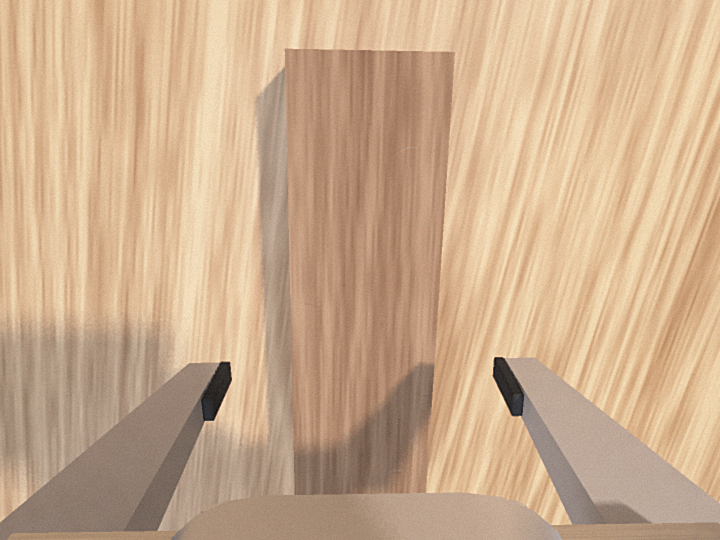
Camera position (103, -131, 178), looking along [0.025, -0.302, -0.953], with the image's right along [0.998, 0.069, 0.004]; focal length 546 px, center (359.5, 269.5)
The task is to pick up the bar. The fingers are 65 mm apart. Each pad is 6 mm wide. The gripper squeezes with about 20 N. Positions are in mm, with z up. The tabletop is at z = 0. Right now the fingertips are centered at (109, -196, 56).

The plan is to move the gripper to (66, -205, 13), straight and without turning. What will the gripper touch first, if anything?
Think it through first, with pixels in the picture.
Path of the gripper's tip: (362, 368) to (230, 325)
Height above the table: 56 mm to 13 mm
After 44 mm, a finger hits the bar at (371, 325).
Answer: The bar

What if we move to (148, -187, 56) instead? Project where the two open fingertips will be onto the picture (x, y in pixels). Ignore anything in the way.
(394, 348) and (658, 343)

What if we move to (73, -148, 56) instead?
(70, 169) and (364, 164)

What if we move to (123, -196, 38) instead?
(298, 344) and (529, 341)

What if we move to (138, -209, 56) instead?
(347, 422) and (599, 418)
